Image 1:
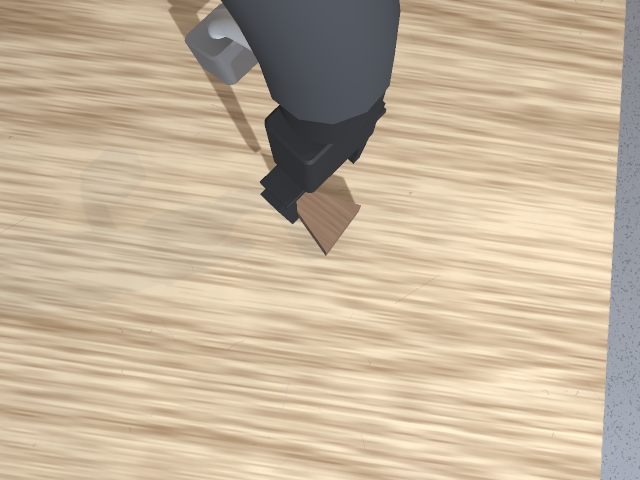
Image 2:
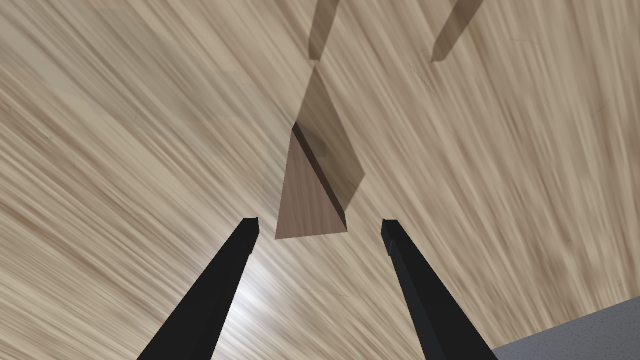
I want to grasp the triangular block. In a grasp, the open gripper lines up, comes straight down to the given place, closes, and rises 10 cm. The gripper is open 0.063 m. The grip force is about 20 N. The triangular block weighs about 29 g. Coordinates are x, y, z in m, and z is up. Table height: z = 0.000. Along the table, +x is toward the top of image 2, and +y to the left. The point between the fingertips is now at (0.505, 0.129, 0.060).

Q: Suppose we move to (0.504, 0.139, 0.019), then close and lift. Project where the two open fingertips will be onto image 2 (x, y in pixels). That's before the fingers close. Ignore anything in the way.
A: (258, 190) and (352, 191)

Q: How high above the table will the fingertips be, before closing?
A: 0.019 m

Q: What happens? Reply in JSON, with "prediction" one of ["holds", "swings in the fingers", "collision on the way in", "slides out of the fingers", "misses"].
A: {"prediction": "holds"}
